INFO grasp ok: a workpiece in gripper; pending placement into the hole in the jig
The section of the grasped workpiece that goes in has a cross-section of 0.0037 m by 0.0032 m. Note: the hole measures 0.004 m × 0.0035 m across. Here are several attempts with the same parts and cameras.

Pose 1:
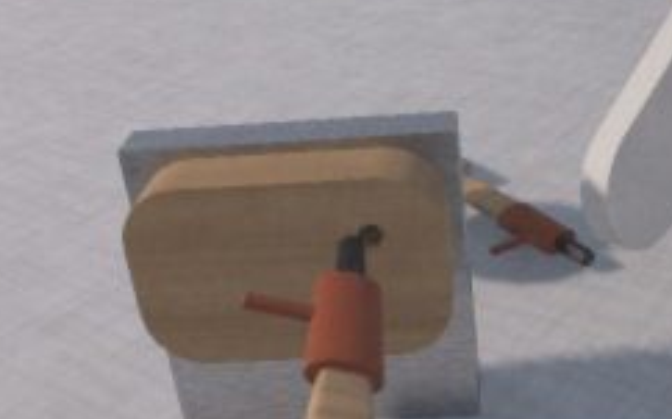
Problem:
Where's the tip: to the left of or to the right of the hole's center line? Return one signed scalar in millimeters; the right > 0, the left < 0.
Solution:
-2.2
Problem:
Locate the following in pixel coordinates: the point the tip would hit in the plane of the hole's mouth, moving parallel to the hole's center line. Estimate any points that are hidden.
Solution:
(357, 223)
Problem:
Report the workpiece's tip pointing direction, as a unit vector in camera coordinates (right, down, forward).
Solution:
[-0.04, -0.56, 0.83]

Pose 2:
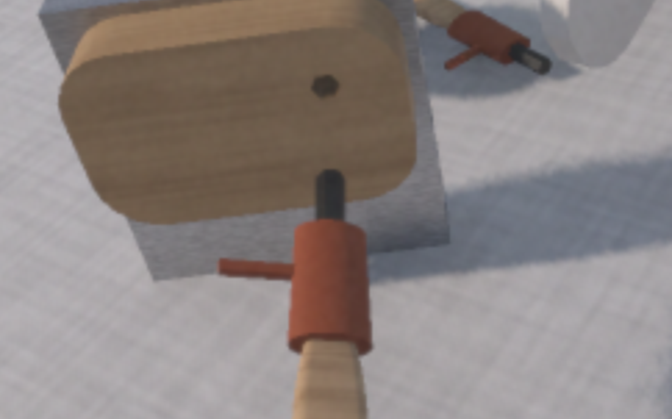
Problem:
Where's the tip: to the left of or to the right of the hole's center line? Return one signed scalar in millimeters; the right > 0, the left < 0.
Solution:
1.3
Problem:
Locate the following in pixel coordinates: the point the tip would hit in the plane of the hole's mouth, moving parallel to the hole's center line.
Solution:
(333, 119)
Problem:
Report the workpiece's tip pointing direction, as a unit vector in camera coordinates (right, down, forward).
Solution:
[-0.07, -0.74, 0.66]

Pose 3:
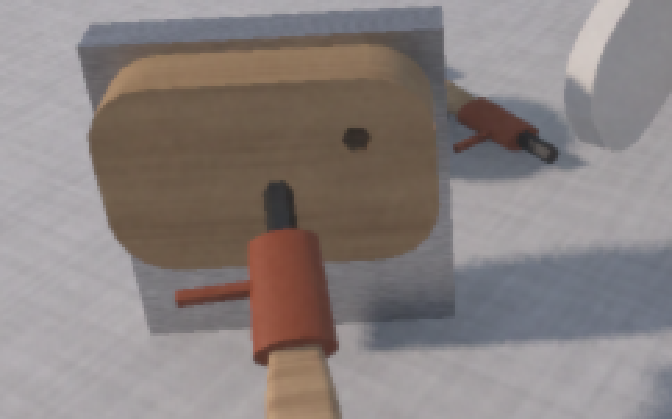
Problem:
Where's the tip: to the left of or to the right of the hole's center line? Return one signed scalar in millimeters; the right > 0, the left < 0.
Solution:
-9.0
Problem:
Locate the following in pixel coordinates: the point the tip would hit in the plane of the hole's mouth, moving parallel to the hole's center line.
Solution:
(284, 152)
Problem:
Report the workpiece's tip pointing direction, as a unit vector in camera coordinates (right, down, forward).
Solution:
[-0.19, -0.71, 0.67]

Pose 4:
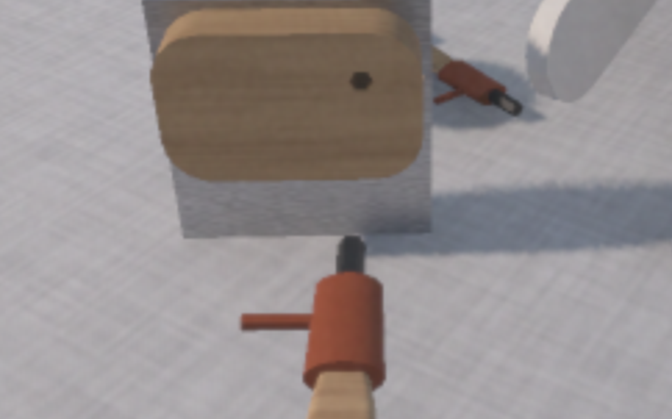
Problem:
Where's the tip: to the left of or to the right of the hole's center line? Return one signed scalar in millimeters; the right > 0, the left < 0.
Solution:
0.0
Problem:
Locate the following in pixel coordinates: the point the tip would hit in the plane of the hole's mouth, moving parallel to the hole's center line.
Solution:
(361, 81)
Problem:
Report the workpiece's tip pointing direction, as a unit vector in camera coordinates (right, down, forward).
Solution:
[-0.04, -0.56, 0.83]

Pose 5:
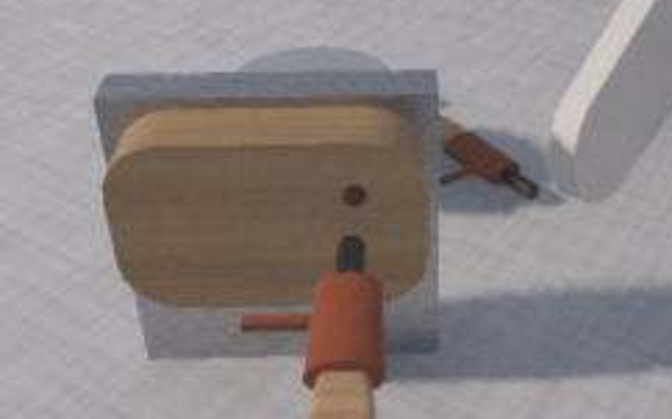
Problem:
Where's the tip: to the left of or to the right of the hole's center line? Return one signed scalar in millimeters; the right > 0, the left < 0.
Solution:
0.0
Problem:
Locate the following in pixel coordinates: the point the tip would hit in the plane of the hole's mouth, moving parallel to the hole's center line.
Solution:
(354, 196)
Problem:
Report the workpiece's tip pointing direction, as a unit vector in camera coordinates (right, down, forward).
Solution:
[-0.04, -0.56, 0.83]
